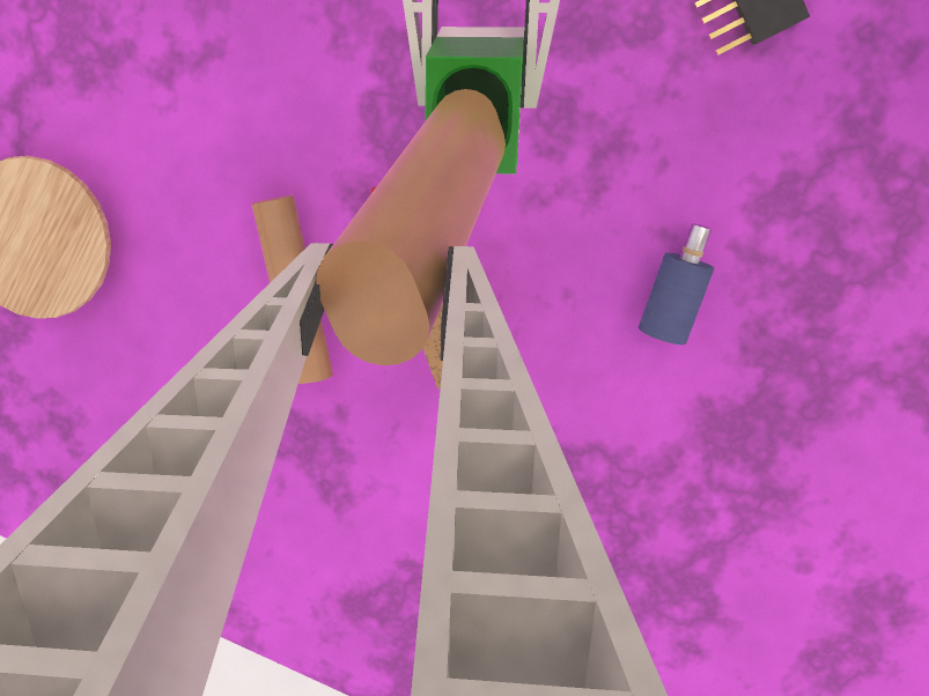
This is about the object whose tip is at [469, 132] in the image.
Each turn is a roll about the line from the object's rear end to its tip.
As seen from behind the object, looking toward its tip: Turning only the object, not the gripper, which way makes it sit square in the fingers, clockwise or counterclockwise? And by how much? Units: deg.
clockwise, 20.5°
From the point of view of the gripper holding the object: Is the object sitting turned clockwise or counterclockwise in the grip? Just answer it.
counterclockwise
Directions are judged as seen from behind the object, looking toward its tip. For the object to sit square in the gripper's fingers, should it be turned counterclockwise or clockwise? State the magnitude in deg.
clockwise, 20.5°
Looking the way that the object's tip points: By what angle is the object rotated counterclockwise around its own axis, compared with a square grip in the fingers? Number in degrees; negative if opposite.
+20.5
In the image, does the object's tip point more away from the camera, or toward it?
away
